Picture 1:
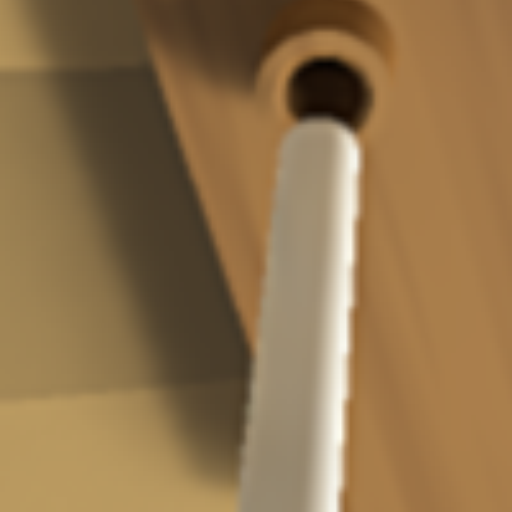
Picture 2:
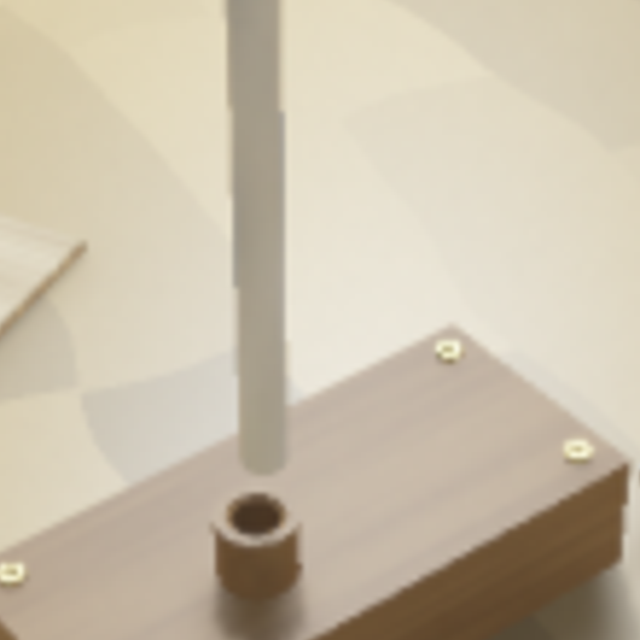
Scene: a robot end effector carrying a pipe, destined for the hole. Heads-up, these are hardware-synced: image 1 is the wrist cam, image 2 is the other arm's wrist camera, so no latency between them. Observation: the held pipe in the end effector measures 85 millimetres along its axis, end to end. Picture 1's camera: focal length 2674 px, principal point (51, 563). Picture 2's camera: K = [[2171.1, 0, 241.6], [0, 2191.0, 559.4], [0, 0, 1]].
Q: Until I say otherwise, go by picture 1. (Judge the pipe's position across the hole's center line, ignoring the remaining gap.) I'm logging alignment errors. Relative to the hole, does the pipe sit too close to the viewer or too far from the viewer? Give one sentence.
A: It sits too far from the viewer.

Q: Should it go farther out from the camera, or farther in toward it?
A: Farther in toward the camera, 1.5 mm.
